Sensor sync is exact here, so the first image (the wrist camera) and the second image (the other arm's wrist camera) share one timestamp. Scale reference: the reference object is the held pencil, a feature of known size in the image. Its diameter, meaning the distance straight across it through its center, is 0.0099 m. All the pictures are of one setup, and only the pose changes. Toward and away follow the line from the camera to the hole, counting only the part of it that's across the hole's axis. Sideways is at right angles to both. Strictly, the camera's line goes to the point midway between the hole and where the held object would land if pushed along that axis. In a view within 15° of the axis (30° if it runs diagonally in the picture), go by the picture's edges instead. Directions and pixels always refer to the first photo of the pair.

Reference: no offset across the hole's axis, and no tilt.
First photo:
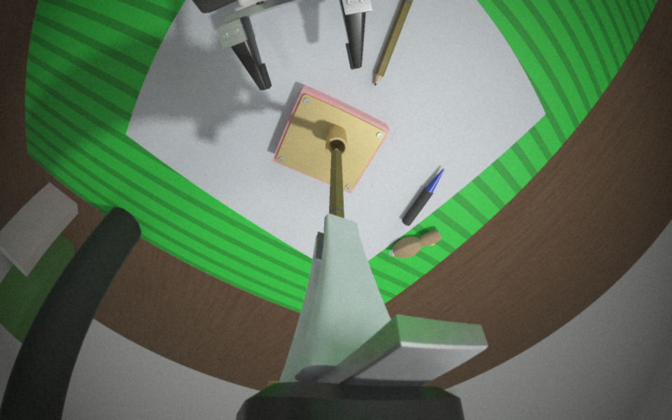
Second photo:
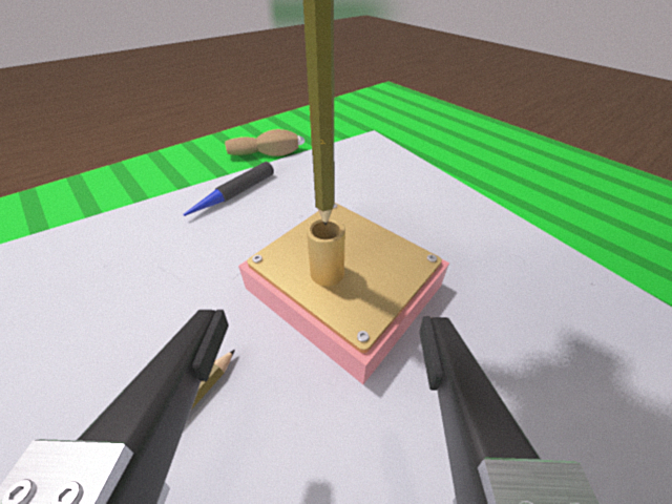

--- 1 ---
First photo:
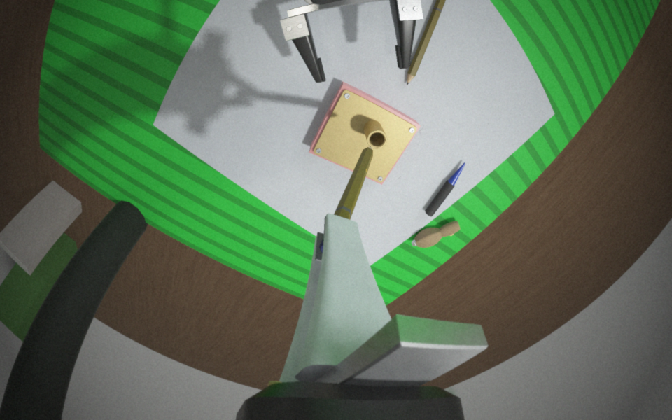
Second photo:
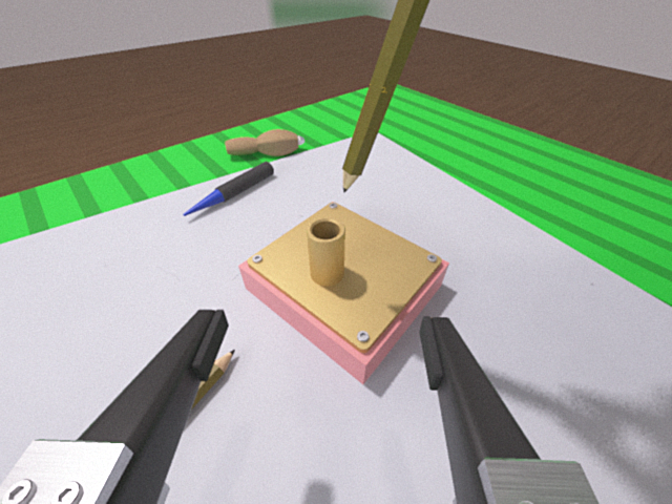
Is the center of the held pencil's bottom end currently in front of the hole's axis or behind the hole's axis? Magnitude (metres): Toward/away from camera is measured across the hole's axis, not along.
0.007 m in front
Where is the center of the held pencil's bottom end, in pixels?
x=370, y=146
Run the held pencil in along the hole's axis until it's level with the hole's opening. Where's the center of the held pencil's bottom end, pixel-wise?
x=367, y=136
